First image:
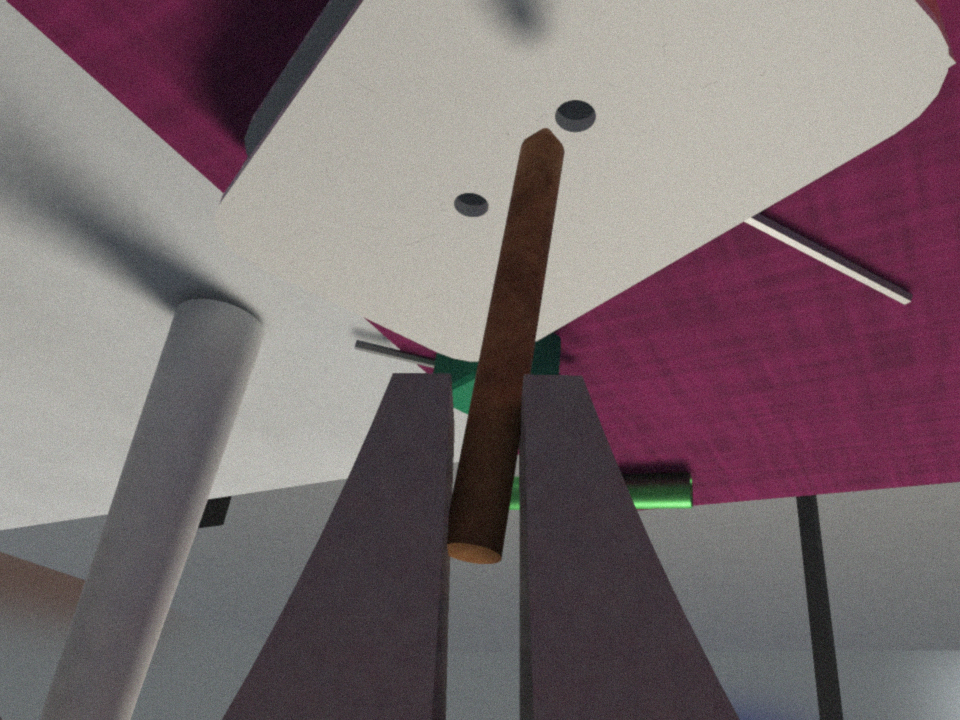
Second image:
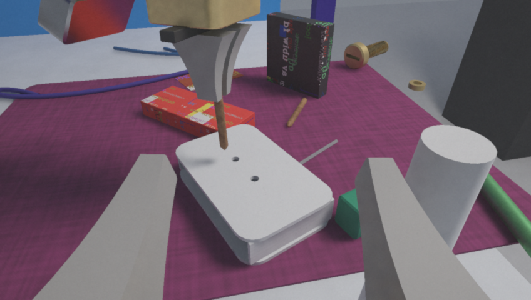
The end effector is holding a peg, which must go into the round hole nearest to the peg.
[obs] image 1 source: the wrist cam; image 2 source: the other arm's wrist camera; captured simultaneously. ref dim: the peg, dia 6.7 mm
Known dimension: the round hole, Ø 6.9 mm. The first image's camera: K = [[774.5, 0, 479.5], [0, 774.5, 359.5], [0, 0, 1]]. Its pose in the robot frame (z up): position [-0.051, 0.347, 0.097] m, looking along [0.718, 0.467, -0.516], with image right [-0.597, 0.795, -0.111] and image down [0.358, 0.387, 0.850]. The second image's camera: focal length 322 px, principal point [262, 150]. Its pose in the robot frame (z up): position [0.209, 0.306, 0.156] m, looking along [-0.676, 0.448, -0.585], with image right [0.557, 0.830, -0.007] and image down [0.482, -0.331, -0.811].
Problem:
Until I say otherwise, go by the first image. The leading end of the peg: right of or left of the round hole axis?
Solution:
Left
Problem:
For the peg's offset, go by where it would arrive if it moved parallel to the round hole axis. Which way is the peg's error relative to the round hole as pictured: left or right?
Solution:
Left
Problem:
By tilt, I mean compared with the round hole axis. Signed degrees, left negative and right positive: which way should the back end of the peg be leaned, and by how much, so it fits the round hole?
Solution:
+3°
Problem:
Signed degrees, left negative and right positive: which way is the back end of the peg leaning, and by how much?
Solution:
-3°
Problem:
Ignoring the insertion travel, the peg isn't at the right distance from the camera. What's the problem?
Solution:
It's too close to the camera.
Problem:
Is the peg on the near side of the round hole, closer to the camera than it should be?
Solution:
Yes
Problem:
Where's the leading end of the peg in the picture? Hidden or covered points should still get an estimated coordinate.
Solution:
[545, 132]
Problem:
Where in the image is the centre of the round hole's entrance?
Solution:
[575, 116]
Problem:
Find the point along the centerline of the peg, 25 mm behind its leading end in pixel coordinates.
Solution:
[523, 258]
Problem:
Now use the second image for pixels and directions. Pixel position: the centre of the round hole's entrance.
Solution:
[235, 159]
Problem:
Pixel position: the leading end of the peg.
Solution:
[224, 149]
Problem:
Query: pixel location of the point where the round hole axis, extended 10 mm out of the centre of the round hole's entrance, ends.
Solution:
[234, 149]
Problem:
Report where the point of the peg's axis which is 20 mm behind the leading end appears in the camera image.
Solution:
[222, 129]
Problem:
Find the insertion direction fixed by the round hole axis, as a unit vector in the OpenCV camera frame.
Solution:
[0.01, 0.81, 0.58]
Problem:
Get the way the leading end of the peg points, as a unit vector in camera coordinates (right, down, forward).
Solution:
[0.03, 0.78, 0.63]
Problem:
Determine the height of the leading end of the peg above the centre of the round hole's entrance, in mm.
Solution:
11.7
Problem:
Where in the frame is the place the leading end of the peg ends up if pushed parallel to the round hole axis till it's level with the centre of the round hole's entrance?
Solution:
[225, 160]
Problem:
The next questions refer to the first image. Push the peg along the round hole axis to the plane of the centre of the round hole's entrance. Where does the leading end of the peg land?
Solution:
[550, 82]
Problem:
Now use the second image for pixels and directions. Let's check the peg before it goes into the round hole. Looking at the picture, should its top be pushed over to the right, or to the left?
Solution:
Right
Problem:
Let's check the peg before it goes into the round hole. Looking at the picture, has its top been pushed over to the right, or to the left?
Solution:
Left
